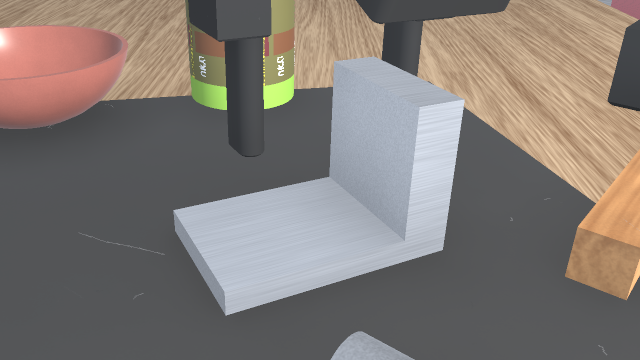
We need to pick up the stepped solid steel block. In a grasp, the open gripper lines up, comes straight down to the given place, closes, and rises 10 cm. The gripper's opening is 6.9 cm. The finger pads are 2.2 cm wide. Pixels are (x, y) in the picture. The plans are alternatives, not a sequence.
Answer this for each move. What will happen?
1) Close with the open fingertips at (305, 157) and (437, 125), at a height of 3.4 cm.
It's held firmly, and lifts cleanly.
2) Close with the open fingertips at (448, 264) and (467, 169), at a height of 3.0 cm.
A finger catches its edge, and pushes it aside.
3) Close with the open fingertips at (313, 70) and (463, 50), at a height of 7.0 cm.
The fingers miss it, and close on air.
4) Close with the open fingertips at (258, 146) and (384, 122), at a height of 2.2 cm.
The fingers miss it, and close on air.
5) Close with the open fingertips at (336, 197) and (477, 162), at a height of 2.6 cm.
It's held firmly, and lifts cleanly.
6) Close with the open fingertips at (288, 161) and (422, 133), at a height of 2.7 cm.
It's held firmly, and lifts cleanly.
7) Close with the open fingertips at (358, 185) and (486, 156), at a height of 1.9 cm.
It's held firmly, and lifts cleanly.
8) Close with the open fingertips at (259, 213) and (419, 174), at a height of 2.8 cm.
A finger hits the stepped solid steel block on the way in.
